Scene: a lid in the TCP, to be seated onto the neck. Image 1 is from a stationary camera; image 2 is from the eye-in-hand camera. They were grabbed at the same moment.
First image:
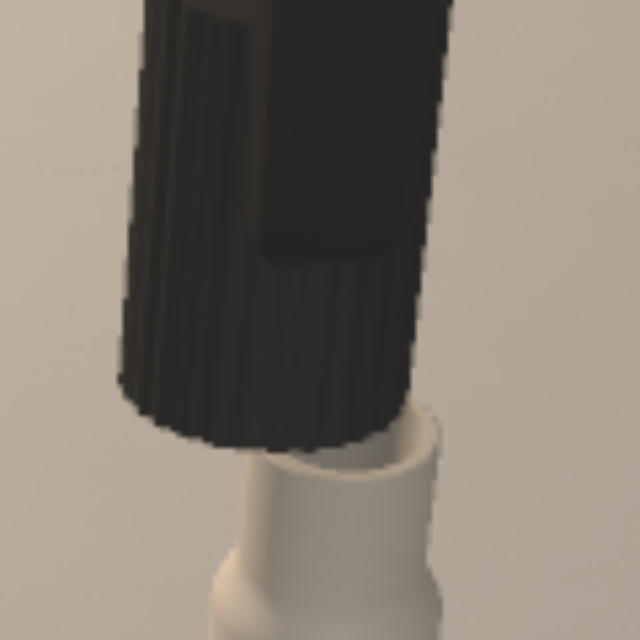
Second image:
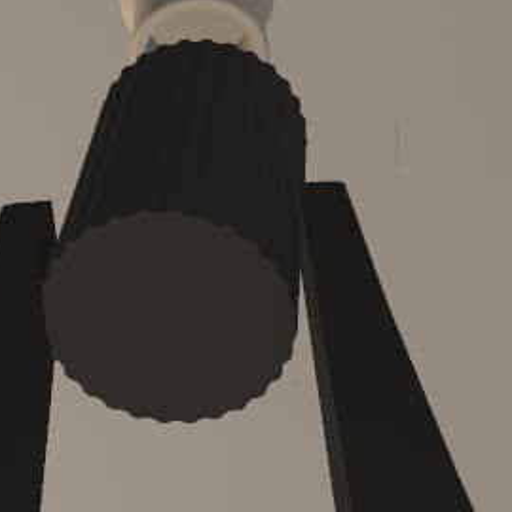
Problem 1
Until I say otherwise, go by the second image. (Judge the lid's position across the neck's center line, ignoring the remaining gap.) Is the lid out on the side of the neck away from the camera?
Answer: Yes
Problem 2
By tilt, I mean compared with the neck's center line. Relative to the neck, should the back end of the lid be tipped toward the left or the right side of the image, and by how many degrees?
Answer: Toward the right side, 7 degrees
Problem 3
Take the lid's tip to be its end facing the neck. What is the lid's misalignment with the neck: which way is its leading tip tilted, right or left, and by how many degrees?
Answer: Right, 7 degrees
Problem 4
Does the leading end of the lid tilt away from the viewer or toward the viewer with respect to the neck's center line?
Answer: Away
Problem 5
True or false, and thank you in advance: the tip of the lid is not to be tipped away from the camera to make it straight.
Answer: True
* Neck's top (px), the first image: (345, 426)
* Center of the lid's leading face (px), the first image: (262, 386)
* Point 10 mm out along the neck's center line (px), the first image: (358, 301)
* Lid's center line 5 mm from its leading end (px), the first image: (268, 319)
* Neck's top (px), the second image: (200, 59)
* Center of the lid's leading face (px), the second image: (202, 132)
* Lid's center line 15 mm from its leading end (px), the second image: (186, 218)
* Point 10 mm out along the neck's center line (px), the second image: (203, 111)
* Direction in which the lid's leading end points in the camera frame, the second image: [0.09, -0.43, 0.90]
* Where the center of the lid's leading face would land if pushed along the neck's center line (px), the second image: (202, 114)
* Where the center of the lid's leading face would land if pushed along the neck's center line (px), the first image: (258, 430)
